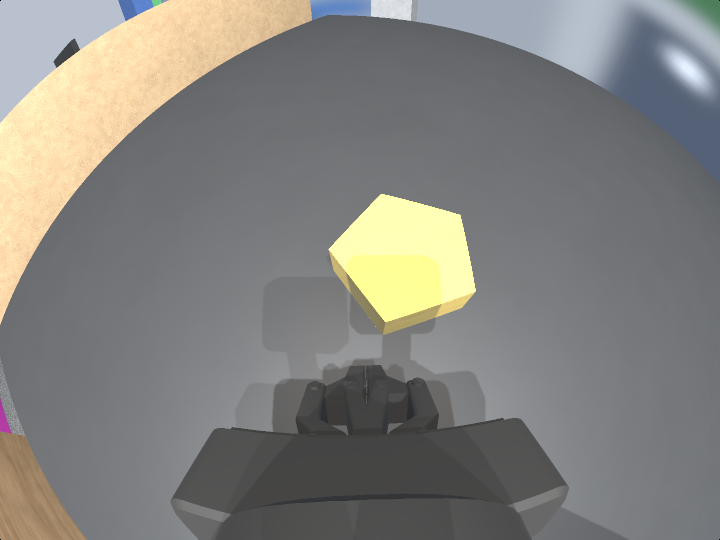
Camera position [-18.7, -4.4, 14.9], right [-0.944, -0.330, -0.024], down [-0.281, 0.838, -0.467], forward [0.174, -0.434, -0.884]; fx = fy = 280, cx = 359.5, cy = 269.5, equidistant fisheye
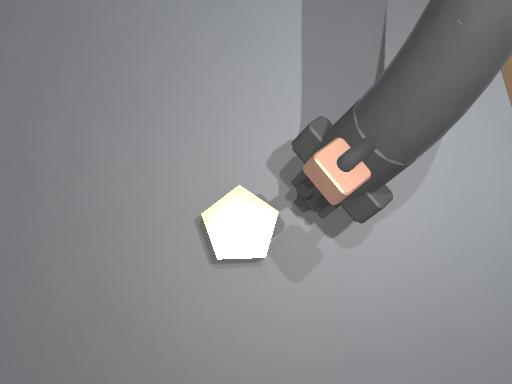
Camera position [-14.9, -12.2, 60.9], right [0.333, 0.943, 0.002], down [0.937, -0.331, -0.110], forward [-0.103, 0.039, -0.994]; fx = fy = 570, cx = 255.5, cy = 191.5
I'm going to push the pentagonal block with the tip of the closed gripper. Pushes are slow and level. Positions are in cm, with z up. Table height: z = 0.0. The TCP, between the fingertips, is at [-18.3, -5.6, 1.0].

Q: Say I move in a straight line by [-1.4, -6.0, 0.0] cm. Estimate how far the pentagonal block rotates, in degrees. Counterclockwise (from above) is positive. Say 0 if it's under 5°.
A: 15

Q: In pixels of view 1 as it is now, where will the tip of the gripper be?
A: [424, 282]

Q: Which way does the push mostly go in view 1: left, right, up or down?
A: up

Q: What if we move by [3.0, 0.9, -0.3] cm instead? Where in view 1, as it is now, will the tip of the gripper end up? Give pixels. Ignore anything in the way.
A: [303, 377]

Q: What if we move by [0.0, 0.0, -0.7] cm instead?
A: [366, 381]
